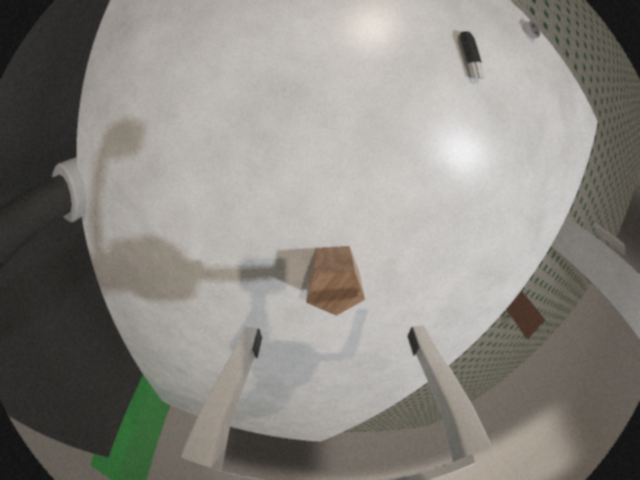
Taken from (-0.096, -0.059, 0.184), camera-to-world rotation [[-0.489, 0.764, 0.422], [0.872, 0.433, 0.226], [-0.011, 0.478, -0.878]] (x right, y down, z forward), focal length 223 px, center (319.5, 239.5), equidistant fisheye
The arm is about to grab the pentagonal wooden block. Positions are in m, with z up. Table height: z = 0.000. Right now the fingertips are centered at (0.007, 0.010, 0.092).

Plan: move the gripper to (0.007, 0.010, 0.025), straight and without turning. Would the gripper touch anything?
No.

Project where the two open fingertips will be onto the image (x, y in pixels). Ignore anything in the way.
(276, 275) and (388, 275)

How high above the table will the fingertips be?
0.025 m

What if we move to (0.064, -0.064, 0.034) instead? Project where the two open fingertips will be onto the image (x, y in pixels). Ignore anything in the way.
(190, 286) and (287, 292)

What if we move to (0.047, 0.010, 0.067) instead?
(252, 332) and (370, 335)
